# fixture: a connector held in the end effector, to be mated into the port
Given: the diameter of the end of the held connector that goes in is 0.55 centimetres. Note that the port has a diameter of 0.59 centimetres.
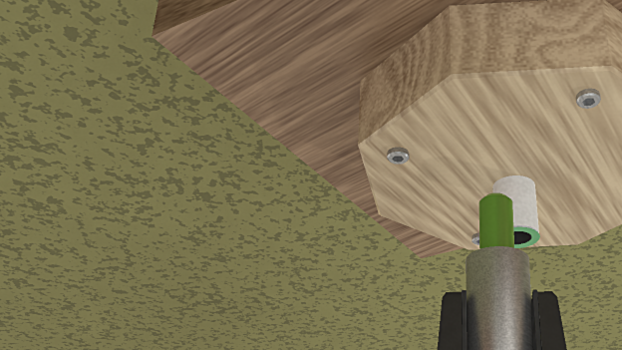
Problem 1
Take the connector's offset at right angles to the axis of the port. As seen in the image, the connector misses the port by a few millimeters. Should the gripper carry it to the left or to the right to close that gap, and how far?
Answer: To the right, 3.4 mm

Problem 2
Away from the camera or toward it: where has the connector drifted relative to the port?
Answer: Toward it

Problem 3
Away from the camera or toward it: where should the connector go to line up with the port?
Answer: Away from it

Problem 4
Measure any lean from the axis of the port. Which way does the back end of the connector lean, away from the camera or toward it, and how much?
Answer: Away from the camera, 1.5 degrees.

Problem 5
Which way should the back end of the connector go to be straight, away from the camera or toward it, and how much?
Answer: Toward the camera, 1.5 degrees.

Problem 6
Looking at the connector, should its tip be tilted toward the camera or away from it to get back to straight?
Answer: away
